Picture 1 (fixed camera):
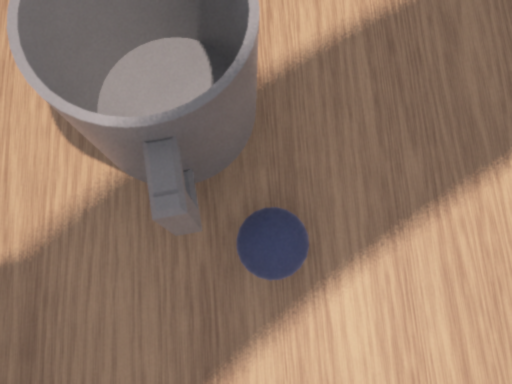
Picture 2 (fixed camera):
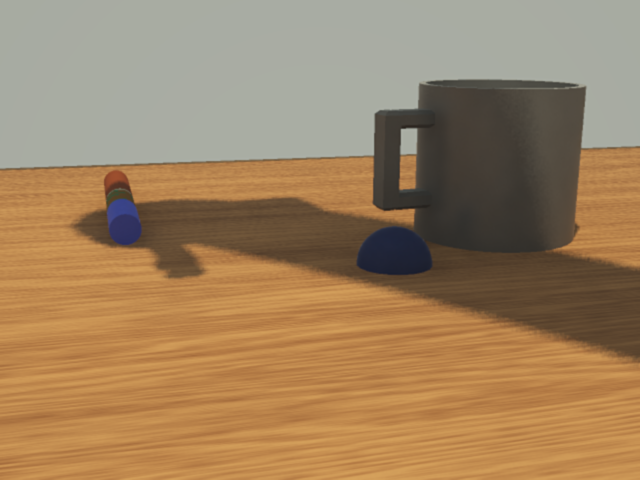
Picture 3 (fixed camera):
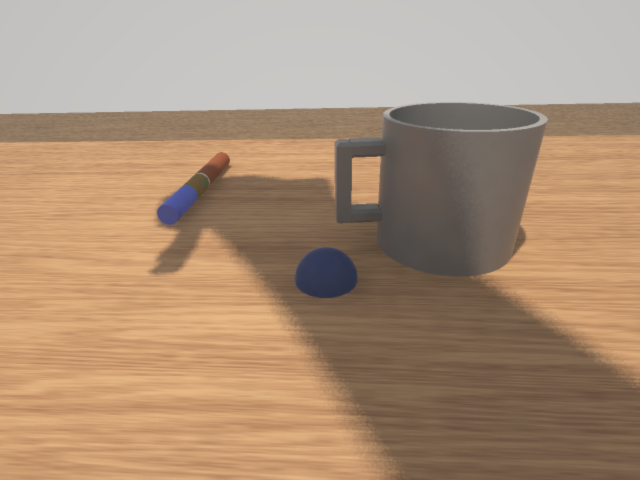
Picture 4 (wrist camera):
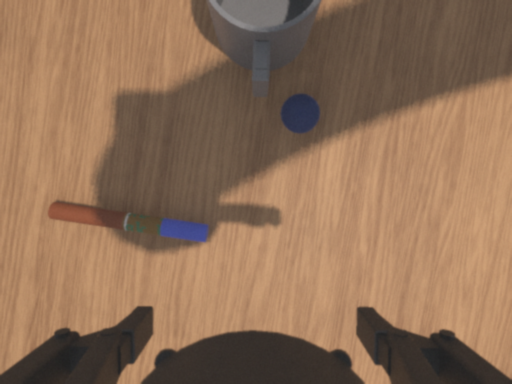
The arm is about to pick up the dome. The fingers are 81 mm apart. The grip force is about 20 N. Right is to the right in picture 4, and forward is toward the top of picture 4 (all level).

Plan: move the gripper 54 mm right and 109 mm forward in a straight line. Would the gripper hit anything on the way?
No
